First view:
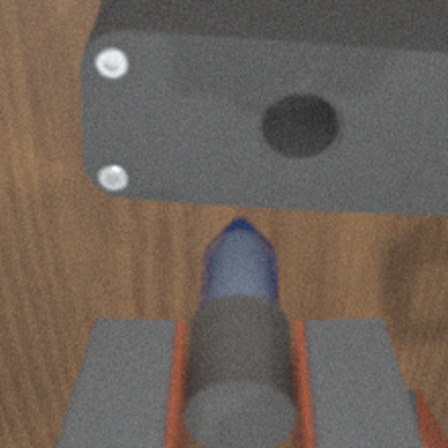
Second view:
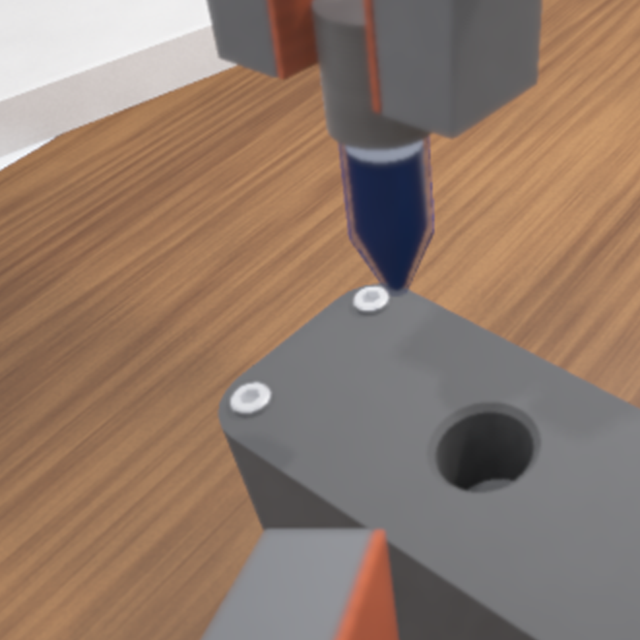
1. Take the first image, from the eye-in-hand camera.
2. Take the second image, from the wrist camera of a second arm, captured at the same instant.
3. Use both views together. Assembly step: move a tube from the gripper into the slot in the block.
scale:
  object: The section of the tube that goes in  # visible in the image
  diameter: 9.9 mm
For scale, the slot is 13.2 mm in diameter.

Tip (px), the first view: (239, 223)
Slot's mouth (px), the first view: (300, 130)
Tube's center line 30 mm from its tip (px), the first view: (239, 369)
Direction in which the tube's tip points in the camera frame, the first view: [0.00, -0.39, 0.92]
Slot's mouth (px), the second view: (484, 446)
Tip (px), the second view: (397, 290)
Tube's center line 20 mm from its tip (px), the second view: (385, 150)
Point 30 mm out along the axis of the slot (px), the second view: (459, 284)
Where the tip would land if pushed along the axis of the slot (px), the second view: (423, 416)
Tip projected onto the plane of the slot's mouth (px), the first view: (239, 129)
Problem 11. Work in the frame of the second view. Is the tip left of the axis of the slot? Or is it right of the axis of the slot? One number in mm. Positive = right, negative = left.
-7.2
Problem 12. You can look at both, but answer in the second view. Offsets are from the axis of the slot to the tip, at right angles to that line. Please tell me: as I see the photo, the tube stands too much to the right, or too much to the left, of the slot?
Too much to the left
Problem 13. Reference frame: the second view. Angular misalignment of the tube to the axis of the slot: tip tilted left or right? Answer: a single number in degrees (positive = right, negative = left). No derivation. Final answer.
-5
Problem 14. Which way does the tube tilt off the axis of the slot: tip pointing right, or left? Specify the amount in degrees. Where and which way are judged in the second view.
Left, 5°
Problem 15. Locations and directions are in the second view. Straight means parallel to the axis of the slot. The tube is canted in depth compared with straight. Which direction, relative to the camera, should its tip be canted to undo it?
Away from the camera
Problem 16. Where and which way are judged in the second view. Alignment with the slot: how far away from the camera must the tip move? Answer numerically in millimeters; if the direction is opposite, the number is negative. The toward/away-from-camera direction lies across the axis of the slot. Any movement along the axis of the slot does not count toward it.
-7.4
